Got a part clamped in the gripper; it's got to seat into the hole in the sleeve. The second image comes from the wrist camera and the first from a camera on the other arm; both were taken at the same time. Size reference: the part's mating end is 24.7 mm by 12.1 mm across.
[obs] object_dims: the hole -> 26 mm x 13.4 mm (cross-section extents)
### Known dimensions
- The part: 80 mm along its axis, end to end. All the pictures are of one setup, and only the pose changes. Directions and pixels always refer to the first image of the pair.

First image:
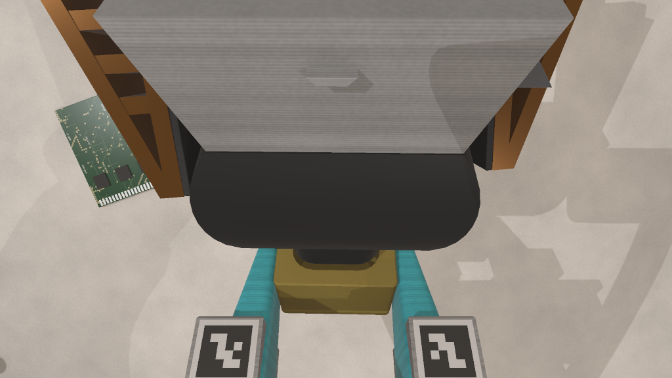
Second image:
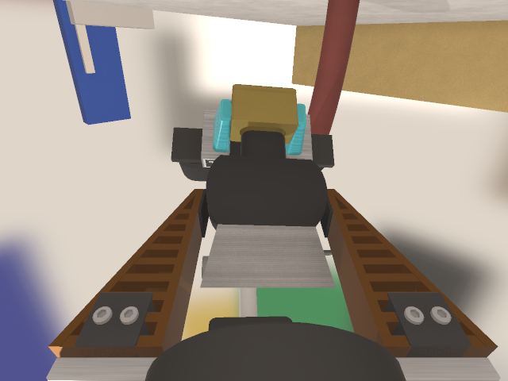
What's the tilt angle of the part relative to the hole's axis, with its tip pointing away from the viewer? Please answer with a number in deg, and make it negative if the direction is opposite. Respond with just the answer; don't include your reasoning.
0
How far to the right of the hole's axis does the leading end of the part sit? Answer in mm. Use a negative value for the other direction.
0
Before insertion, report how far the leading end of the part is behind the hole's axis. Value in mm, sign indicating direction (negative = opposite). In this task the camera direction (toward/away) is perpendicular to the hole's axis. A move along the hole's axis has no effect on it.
0
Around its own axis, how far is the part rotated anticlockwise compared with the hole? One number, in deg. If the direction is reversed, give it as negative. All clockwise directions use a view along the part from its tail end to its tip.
0
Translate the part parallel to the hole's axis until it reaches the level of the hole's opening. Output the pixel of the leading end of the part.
[336, 249]
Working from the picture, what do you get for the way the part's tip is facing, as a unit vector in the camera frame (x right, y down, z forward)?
[0.01, 0.61, 0.79]

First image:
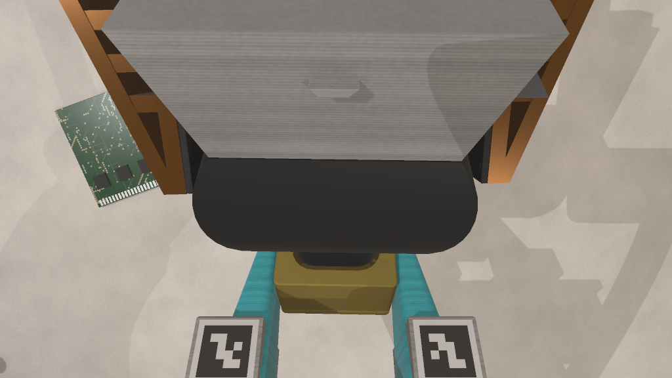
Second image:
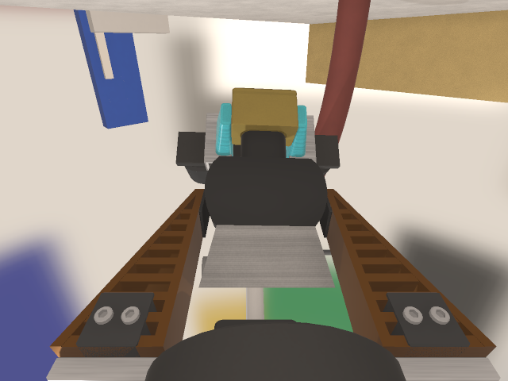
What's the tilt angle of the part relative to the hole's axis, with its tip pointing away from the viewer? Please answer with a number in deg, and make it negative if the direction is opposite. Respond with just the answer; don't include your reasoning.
0
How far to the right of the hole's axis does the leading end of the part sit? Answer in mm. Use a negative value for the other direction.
0
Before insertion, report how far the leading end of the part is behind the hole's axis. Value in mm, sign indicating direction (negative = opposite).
0
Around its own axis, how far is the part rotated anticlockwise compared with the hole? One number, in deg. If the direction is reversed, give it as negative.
0
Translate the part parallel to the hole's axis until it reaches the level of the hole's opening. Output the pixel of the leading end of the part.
[335, 249]
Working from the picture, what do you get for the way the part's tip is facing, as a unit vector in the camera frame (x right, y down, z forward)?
[0.00, 0.60, 0.80]

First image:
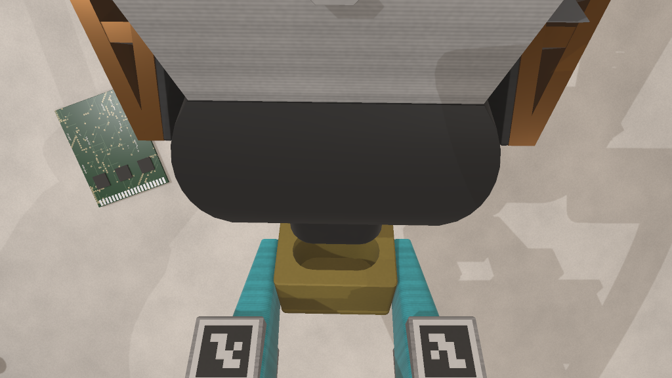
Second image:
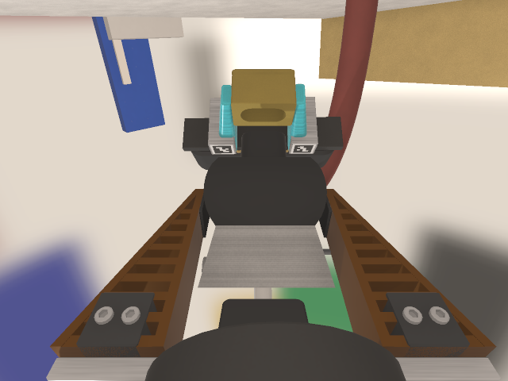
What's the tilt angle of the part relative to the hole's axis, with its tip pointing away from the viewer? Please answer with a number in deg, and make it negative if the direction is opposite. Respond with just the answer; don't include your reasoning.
0
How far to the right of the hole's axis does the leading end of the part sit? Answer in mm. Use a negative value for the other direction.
0
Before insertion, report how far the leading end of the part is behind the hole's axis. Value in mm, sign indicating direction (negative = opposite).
0
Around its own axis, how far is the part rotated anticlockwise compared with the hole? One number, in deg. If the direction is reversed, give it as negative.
0
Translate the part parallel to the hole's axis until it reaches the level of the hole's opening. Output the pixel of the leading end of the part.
[336, 249]
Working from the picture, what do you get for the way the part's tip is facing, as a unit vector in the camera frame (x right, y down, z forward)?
[0.00, 0.61, 0.80]

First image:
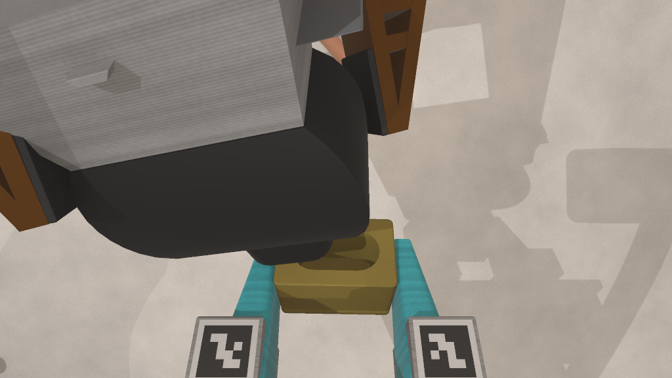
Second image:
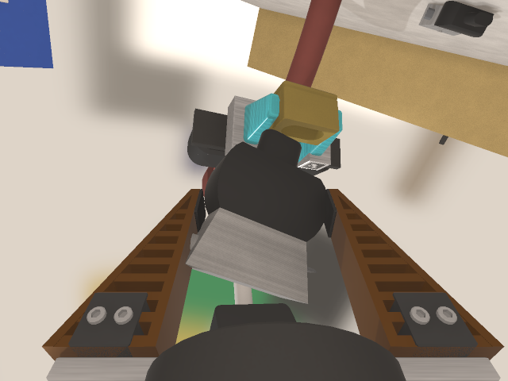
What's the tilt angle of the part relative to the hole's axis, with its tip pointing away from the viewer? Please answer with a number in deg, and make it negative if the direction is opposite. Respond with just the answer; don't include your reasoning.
-2
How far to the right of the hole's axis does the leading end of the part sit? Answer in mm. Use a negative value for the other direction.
-12
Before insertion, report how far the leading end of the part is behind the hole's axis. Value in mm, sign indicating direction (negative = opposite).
-1
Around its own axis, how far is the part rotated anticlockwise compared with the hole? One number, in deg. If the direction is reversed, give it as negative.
-1
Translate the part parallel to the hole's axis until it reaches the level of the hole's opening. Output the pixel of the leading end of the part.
[294, 254]
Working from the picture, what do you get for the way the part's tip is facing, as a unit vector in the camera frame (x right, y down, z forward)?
[0.28, 0.59, 0.76]

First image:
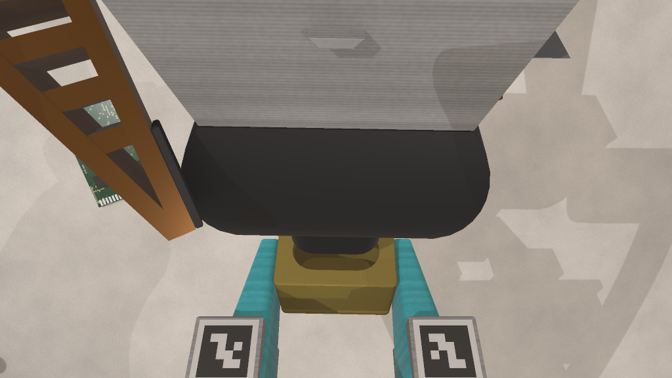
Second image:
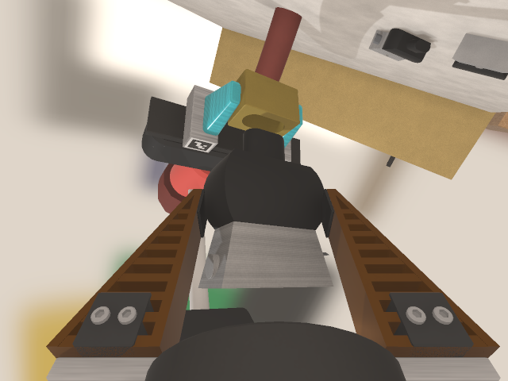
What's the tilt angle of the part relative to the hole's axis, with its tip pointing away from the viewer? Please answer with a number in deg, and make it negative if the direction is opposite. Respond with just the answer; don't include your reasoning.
0
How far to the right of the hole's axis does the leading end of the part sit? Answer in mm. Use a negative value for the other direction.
0
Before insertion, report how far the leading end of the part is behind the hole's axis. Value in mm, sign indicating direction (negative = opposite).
0
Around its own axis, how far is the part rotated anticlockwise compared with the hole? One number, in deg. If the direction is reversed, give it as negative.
0
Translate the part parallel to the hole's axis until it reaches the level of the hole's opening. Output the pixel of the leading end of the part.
[335, 249]
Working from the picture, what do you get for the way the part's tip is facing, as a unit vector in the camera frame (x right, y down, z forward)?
[-0.01, 0.61, 0.79]

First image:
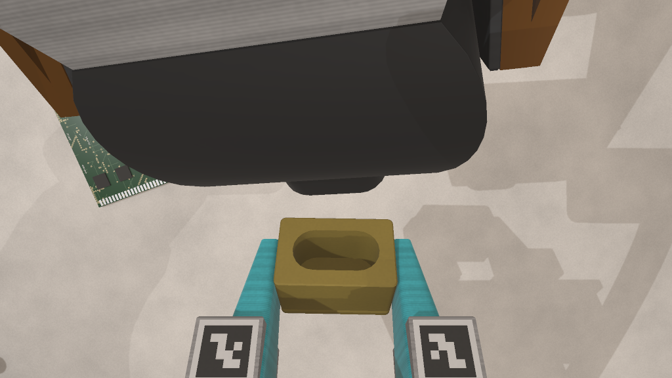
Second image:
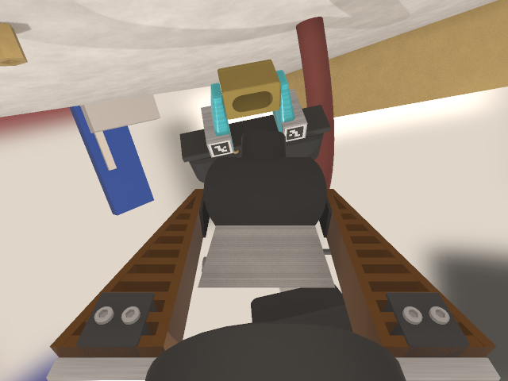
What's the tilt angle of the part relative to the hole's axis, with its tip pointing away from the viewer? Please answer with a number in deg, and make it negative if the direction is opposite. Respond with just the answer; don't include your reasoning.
12
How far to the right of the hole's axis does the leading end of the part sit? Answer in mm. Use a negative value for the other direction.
0
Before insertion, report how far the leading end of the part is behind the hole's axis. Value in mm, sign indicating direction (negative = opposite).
3
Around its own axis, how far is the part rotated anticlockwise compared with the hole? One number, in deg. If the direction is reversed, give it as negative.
-2
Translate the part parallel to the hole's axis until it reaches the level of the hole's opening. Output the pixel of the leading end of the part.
[335, 239]
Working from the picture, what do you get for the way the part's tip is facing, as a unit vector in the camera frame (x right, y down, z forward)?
[0.21, 0.42, 0.88]
